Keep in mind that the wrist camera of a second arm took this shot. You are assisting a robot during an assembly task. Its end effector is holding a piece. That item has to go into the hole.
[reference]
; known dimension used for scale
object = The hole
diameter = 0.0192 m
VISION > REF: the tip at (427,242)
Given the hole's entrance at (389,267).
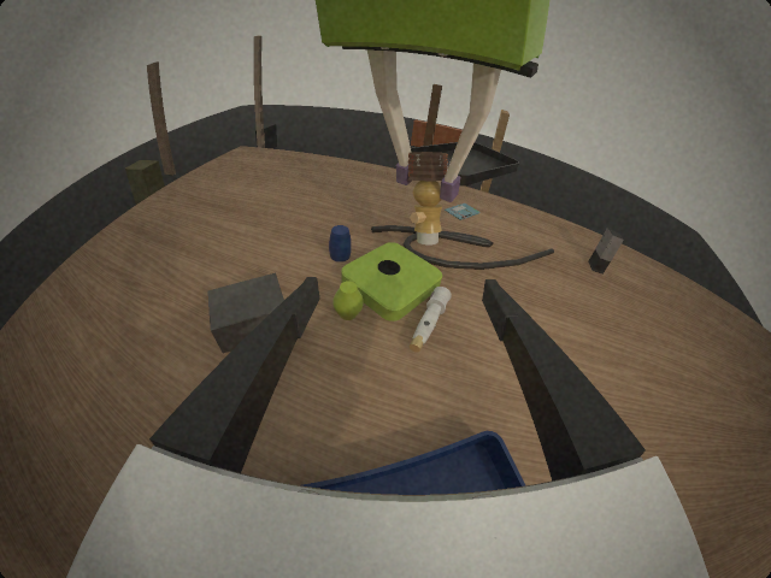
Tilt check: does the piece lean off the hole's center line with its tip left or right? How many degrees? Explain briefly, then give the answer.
Tip at (427,242)
50 mm back along its center line: (428,179)
If it were straight, that would be at (440,185)
The difference has a component of 12.0 px left
At about 1.37 px/mm, that's 12.0 / 1.37 = 8.8 mm
Its rear end leans asin(8.8 / 50) = 10° that way, so its tip points right
Answer: 10° right

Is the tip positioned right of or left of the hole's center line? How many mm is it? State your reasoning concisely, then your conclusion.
Tip at (427,242), hole at (389,267)
Gap along the axis ≈ 24.6 mm
Pushed straight in, it lands at (422,265)
Its miss has a component of 32.5 px right
Scale that way ≈ 1.2 px/mm
Offset = 32.5 / 1.2 = 27.1 mm
Answer: 27.1 mm right

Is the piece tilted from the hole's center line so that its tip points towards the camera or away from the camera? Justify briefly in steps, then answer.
If it were straight, the piece would be seen about 57° from end-on
It's seen about 74° from end-on
Its rear end leans 74 - 57 = 17° away from the camera, so its tip points towards the camera
Answer: Towards

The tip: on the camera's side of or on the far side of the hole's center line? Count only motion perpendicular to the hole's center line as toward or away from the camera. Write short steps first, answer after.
Tip at (427,242), hole at (389,267)
Gap along the axis ≈ 24.6 mm
Pushed straight in, it lands at (422,265)
Its miss has a component of 7.8 px away from the camera
Scale that way ≈ 0.75 px/mm
Offset = 7.8 / 0.75 = 10.4 mm
Answer: Far side
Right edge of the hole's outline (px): (400,269)
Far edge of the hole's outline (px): (390,260)
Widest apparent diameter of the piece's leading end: 20 px
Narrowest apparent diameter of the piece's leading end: 5 px
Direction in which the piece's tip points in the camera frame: [0.03, 0.91, 0.42]
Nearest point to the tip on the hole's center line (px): (392,242)
